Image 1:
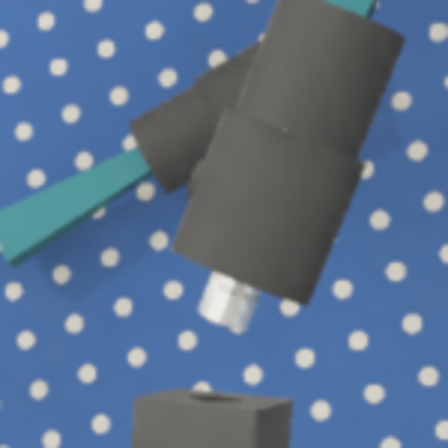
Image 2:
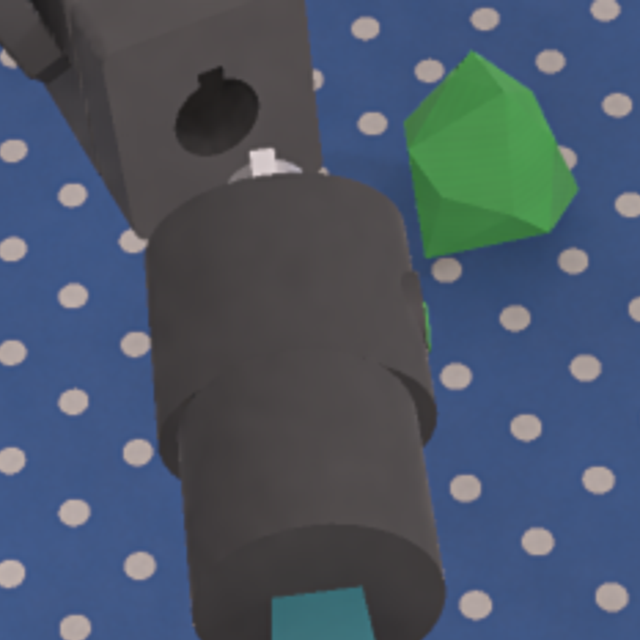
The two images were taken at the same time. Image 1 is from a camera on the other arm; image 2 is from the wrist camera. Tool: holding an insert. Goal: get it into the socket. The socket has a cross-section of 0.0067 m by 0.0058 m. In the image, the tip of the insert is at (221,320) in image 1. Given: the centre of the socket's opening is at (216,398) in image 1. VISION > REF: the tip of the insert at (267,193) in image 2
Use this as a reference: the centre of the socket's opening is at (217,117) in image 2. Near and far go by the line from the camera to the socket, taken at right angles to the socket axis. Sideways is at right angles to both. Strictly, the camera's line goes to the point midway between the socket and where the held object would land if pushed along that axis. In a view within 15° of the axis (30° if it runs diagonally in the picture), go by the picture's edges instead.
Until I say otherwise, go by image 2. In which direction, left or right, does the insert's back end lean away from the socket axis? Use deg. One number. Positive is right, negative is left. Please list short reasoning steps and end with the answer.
Leading end at (267,193)
30 mm back along its center line: (313,562)
If it were straight, that would be at (488,517)
The difference has a component of 168.9 px left
At about 18.83 px/mm, that's 168.9 / 18.83 = 9.0 mm
Its back end leans asin(9.0 / 30) = 17° that way, so its leading end points right
Answer: -17
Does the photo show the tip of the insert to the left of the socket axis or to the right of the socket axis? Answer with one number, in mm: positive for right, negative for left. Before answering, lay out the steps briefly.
Leading end at (267,193), socket at (217,117)
Gap along the axis ≈ 8.2 mm
Pushed straight in, it lands at (216,118)
Its miss has a component of 0.8 px left
Scale that way ≈ 15.99 px/mm
Offset = 0.8 / 15.99 = 0.1 mm
Answer: -0.1
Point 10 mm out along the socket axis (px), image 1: (222,303)
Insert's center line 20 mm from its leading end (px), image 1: (294,138)
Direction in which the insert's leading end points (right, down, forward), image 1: [-0.36, 0.91, 0.20]
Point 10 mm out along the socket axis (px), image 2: (279,209)
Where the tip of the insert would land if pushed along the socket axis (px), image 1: (216,398)
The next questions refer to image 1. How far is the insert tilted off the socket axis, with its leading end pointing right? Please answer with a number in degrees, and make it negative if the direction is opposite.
-18
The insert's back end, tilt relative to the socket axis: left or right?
Right
